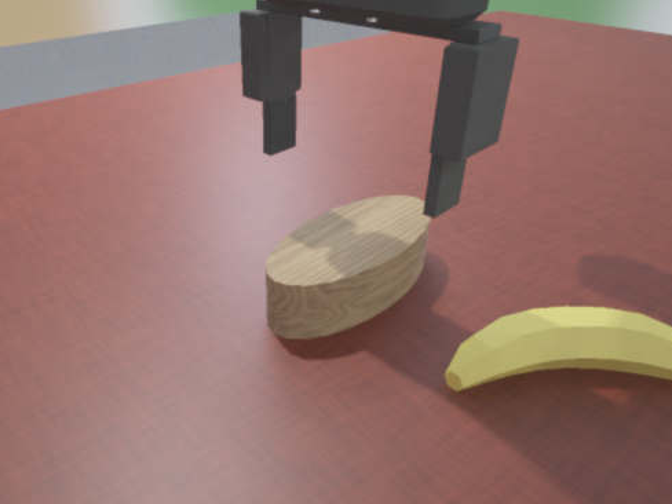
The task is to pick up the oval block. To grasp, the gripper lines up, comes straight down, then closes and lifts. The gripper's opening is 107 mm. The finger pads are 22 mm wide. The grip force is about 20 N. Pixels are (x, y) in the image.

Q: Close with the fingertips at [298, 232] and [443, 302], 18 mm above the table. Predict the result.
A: It's held firmly, and lifts cleanly.
